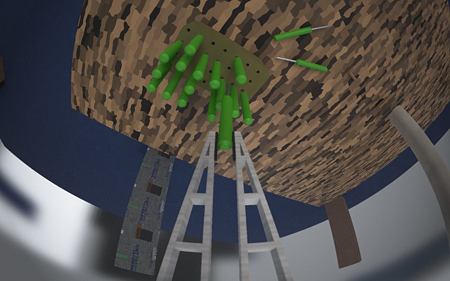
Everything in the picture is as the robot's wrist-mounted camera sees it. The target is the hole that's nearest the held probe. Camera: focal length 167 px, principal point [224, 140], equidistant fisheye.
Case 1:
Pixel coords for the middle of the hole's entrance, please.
[228, 68]
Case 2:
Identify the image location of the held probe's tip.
[228, 82]
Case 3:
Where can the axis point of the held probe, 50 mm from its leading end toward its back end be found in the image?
[226, 108]
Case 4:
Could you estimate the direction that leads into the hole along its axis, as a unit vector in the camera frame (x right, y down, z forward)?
[0.00, -0.70, 0.71]
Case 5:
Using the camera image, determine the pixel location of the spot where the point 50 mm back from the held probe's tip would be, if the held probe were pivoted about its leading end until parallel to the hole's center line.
[229, 108]
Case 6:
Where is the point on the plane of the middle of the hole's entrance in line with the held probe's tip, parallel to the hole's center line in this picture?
[227, 70]
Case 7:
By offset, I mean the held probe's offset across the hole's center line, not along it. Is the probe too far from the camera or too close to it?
Too far from the camera, by 2.9 mm.
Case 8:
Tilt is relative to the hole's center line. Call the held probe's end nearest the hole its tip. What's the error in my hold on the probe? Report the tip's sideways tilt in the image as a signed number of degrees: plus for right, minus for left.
2°
